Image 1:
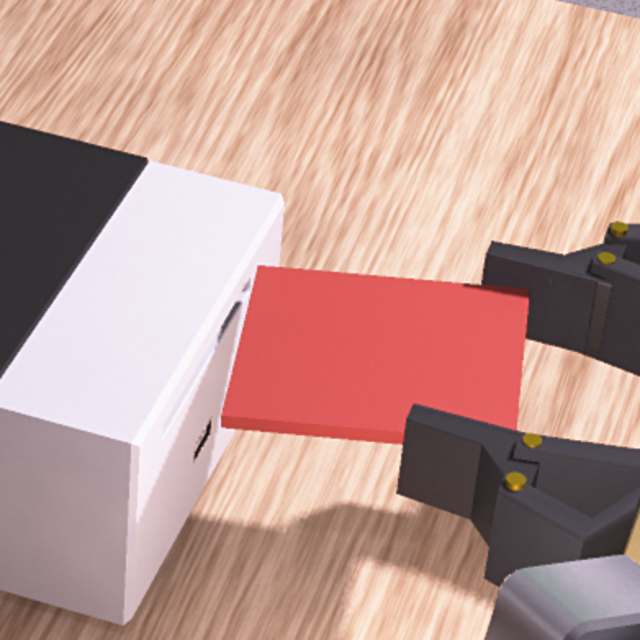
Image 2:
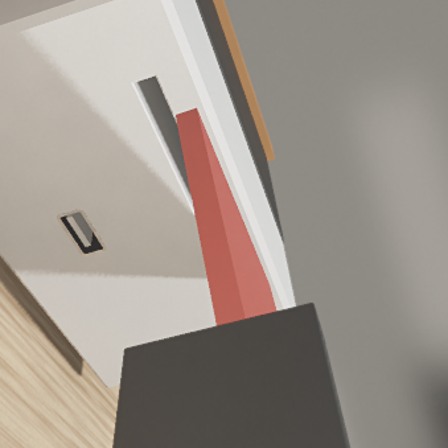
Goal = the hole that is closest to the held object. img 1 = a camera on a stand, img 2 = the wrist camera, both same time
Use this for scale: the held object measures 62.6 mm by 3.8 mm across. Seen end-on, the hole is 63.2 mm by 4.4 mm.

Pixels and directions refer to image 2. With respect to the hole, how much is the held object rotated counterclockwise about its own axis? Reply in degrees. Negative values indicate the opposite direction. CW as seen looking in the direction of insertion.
-1
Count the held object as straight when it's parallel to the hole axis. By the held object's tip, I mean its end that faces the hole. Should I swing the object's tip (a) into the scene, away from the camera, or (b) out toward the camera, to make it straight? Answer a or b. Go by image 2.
a
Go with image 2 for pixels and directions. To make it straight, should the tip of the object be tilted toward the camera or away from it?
The tip should be tilted 10° away from the camera.
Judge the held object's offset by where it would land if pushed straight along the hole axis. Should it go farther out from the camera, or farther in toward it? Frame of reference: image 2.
Farther out from the camera, 2.2 mm.
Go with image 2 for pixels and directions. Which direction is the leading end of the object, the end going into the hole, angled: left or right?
left
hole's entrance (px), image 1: [208, 355]
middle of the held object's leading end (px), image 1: [240, 343]
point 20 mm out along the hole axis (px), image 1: [284, 375]
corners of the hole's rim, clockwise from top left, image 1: [250, 277], [249, 290], [162, 439], [163, 425]
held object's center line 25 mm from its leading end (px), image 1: [341, 352]
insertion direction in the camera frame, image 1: [-0.95, -0.24, 0.20]
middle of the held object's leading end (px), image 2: [231, 214]
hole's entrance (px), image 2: [199, 199]
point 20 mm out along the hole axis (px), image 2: [203, 267]
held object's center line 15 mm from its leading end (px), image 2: [246, 275]
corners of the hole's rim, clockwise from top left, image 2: [133, 83], [155, 76], [248, 286], [231, 291]
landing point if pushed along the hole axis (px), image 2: [228, 189]
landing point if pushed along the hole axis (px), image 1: [208, 335]
